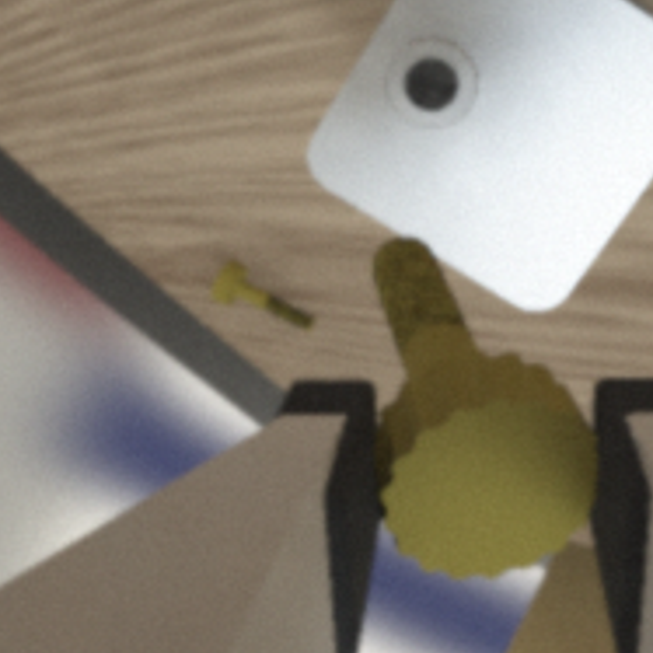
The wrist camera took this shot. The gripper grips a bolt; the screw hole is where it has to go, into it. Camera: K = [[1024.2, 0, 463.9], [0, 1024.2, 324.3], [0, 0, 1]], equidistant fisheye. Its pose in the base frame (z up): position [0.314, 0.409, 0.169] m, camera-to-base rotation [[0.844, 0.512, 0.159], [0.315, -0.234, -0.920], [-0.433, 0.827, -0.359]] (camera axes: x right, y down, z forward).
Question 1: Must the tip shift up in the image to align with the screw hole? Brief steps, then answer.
Tip at x=403, y=264, screw hole at x=431, y=84
Gap along the axis ≈ 46.1 mm
Pushed straight in, it lands at x=431, y=184
Its miss has a component of 100.0 px down in the image
Scale that way ≈ 5.18 px/mm
Offset = 100.0 / 5.18 = 19.3 mm
=> yes
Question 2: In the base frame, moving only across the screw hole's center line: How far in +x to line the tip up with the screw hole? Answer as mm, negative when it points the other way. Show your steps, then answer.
Move right ≈ 0.2 mm, along [0.85, 0.36, -0.39]
Move down in the image ≈ -19.3 mm, along [0.53, -0.57, 0.62]
x: 0.2 × 0.85 + -19.3 × 0.53 = -10.1 mm
=> -10.1
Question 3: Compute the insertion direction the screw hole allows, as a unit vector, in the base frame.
[0.00, -0.74, -0.67]
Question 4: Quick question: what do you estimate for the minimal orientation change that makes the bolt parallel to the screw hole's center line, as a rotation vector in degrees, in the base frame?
[3, -12, 13]
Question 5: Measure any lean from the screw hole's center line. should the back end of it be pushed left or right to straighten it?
left
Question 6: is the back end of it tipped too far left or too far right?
right
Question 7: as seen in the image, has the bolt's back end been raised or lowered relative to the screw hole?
it's been lowered.
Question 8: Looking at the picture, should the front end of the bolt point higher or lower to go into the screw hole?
lower
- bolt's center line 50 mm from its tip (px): x=484, y=466
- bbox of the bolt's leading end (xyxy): [371, 234, 434, 292]
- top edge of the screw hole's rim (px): x=431, y=57
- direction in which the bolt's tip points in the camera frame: [-0.22, -0.48, 0.85]
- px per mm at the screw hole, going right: 5.4
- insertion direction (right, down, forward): [0.06, -0.38, 0.92]
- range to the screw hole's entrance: 19.2 cm
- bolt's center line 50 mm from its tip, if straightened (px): x=348, y=423
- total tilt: 18 degrees
